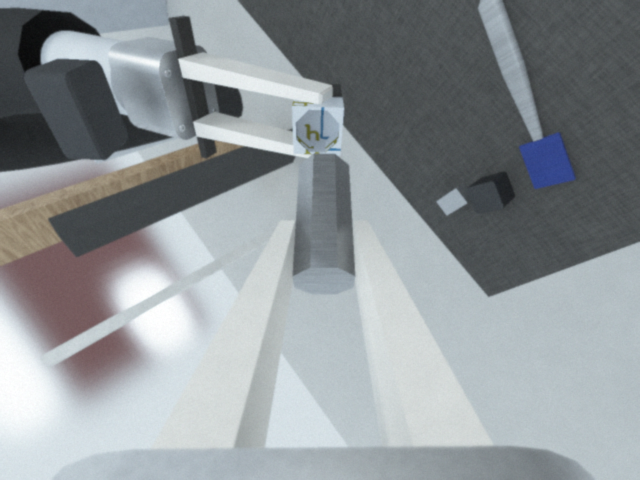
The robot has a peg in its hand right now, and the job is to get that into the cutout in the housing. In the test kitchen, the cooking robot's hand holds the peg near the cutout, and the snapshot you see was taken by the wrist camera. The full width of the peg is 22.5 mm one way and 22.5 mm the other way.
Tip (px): (324, 172)
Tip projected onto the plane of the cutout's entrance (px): (323, 130)
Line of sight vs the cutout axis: 23°
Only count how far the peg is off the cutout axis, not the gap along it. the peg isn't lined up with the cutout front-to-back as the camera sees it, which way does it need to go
back, away from the camera
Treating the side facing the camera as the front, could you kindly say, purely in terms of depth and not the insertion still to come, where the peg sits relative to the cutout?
In front of it
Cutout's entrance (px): (317, 132)
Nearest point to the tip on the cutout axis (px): (316, 174)
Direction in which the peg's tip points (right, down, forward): [-0.01, -0.84, 0.54]
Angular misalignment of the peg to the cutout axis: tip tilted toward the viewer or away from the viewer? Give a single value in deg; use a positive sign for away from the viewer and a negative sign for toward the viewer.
-16
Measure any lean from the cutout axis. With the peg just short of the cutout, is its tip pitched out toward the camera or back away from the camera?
Out toward the camera
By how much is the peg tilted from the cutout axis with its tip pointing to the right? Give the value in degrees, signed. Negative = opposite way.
0
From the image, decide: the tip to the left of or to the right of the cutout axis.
Right
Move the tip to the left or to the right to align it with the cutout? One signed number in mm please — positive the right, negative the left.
-3
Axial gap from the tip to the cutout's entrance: 47 mm
